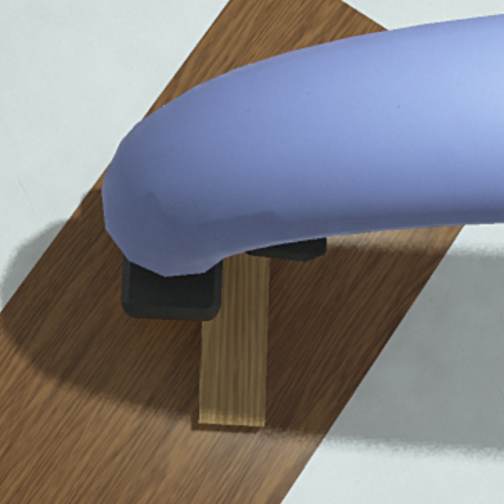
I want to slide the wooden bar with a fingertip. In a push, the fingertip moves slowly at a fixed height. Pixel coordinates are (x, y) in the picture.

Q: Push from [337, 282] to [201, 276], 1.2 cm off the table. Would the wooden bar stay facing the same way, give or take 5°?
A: No
